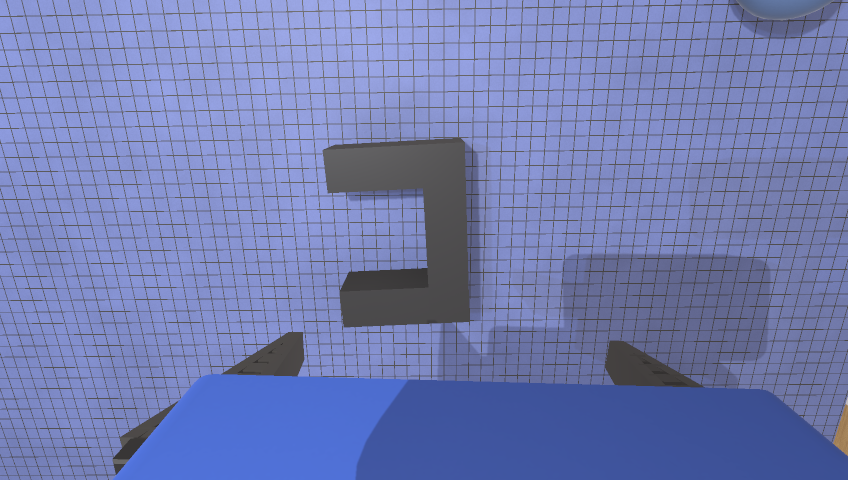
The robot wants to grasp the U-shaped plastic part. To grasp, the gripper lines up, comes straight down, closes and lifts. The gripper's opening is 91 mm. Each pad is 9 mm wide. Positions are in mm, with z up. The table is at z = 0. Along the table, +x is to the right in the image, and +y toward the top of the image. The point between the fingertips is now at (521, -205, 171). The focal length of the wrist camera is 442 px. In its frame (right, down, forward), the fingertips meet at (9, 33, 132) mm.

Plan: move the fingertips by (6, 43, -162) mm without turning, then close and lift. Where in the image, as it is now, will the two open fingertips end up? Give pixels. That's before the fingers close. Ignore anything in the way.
(378, 148) and (525, 151)

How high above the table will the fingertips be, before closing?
9 mm

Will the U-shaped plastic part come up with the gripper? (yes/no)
no

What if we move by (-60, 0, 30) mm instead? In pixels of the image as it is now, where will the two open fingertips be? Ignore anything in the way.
(14, 411) and (400, 422)

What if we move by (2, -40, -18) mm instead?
(330, 416) and (579, 423)
